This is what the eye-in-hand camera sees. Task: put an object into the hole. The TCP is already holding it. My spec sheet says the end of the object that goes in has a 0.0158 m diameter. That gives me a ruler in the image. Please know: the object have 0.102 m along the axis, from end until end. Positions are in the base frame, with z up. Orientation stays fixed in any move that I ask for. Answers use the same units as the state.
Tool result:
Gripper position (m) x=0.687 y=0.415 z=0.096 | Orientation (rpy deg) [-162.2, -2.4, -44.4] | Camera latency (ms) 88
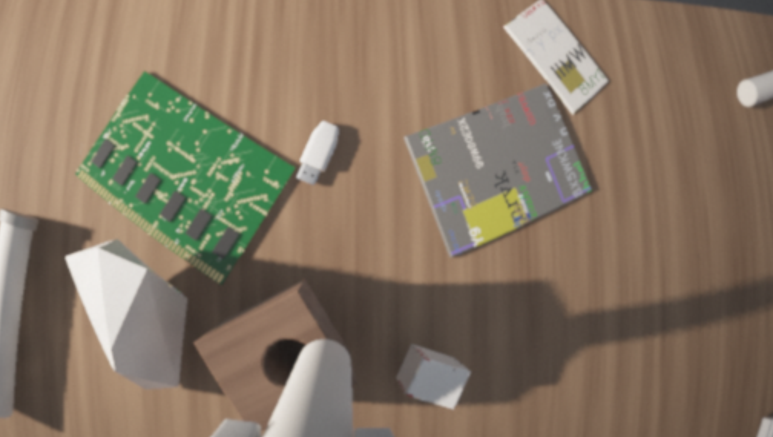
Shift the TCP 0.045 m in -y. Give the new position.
x=0.687 y=0.370 z=0.096
